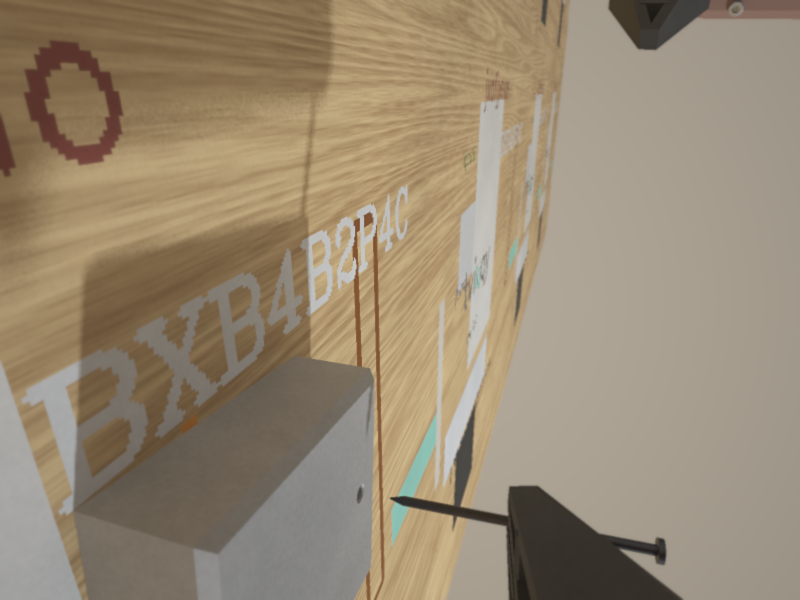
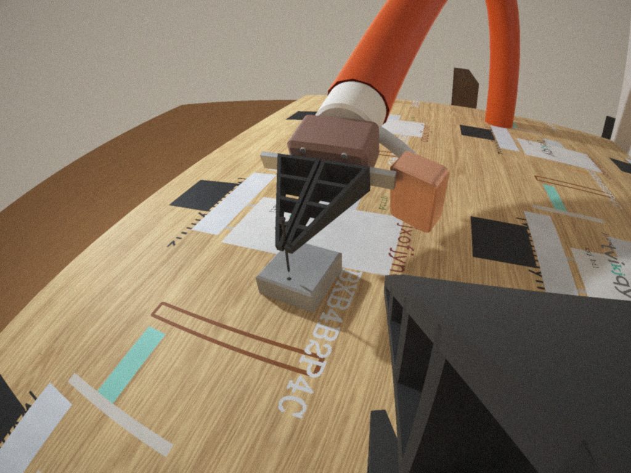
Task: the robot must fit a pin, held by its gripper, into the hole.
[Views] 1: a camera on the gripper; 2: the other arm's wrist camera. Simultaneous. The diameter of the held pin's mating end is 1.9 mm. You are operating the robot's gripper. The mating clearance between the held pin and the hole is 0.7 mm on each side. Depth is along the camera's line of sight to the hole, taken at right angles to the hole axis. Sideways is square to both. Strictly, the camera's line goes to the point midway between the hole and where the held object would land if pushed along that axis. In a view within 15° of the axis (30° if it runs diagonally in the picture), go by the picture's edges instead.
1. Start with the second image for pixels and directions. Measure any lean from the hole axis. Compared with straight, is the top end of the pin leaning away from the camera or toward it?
Toward
